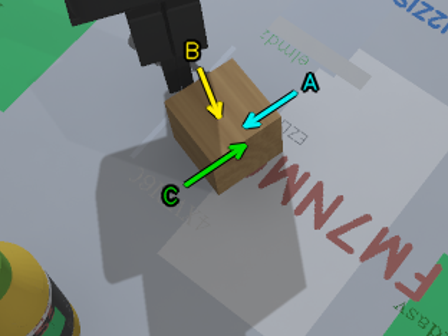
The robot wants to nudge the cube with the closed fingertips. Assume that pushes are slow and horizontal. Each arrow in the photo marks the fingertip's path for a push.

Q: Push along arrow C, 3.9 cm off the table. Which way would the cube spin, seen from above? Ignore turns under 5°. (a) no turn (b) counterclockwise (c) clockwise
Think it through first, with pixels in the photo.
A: The push goes from (186, 184) to (244, 145).
In the photo, it goes mostly right.
The center of mass is at (225, 127). Projected to the push's height, it's at (223, 113).
The push's line passes below the center of mass.
Pushing right, below the center of mass, turns it counterclockwise.
Answer: b
